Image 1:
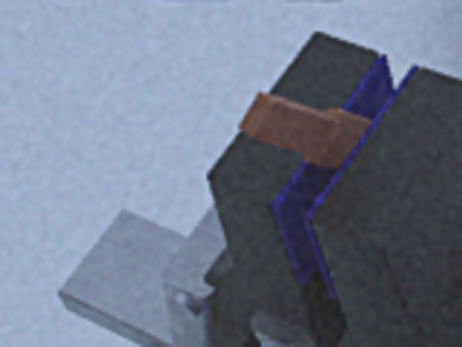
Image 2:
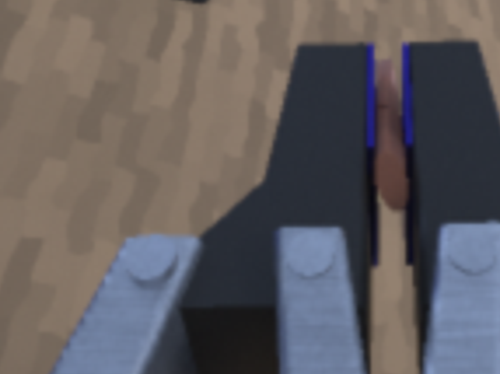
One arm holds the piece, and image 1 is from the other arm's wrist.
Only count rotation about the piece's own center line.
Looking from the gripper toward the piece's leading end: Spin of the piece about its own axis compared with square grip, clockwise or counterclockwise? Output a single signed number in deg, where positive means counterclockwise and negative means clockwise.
12.8
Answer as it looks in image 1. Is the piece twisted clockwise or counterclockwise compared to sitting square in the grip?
Clockwise
